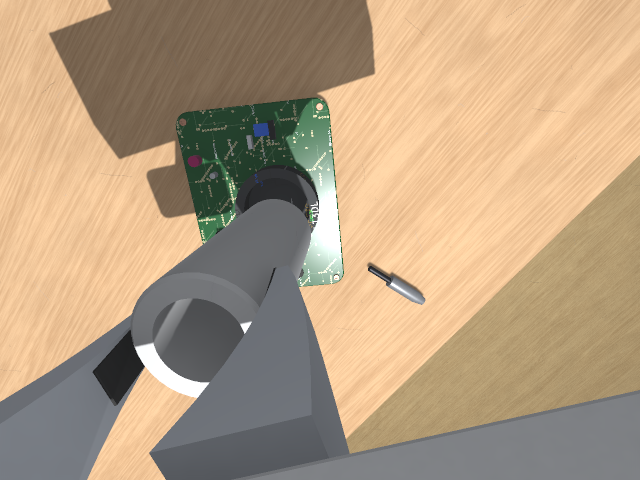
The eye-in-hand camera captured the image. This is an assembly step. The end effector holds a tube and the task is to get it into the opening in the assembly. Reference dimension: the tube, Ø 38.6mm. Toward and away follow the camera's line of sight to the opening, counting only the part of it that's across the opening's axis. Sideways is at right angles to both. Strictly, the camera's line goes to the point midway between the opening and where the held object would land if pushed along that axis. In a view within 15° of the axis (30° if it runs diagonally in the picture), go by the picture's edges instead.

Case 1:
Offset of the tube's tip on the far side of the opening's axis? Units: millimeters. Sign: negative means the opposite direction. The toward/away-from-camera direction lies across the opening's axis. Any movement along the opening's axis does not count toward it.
5.2
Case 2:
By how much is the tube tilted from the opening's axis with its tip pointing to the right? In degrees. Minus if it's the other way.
5
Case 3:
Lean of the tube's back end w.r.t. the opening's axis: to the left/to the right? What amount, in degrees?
left, 5°
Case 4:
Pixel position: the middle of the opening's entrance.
(276, 210)
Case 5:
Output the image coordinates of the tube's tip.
(275, 234)
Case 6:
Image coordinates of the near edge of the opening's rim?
(289, 180)
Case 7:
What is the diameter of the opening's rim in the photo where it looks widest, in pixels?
66 px
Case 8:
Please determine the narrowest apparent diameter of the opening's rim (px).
62 px
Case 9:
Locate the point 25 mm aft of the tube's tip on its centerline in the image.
(264, 249)
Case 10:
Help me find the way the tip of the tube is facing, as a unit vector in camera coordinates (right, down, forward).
[0.08, -0.29, 0.95]
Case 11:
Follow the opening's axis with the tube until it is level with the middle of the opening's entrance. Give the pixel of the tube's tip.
(280, 221)
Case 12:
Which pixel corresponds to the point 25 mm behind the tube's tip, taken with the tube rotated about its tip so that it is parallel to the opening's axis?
(268, 251)
